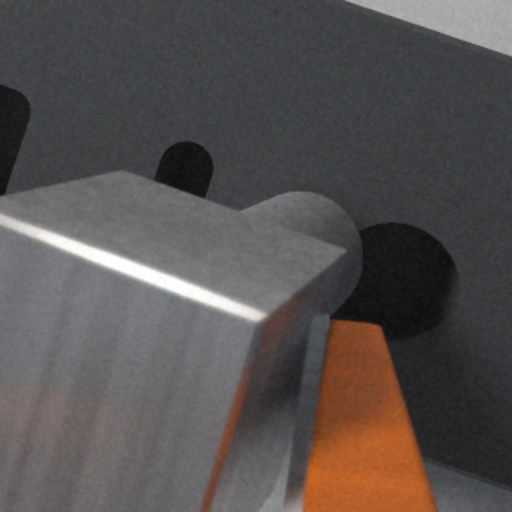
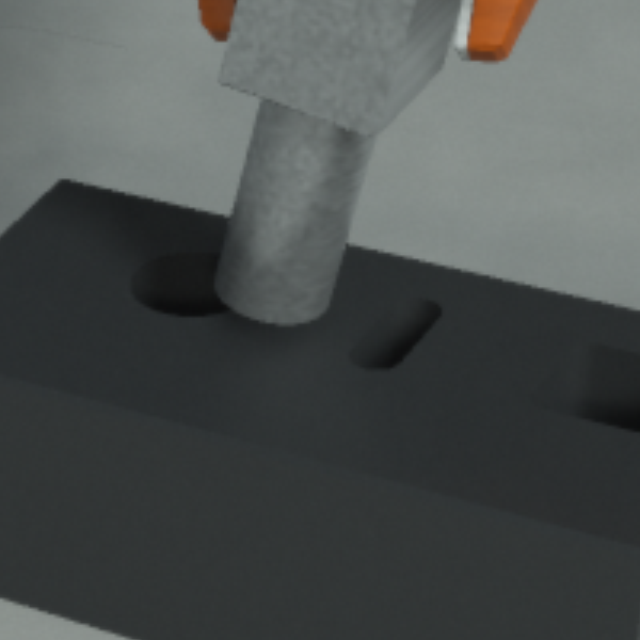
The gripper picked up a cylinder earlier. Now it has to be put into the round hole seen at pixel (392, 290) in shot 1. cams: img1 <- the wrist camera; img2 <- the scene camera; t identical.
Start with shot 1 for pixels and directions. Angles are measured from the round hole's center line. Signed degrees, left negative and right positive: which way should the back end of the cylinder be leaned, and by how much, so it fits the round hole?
+10°
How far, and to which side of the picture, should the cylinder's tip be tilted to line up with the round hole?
10° to the left
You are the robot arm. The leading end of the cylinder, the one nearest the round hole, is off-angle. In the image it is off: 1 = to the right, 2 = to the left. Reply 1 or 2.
1
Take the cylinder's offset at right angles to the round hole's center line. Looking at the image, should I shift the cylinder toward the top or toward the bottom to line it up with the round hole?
Shift it toward the bottom of the image.
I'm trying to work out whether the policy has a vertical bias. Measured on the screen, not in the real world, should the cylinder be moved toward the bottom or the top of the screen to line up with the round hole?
Bottom
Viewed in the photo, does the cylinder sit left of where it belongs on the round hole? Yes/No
Yes
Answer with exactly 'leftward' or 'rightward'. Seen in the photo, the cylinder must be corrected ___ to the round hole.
rightward
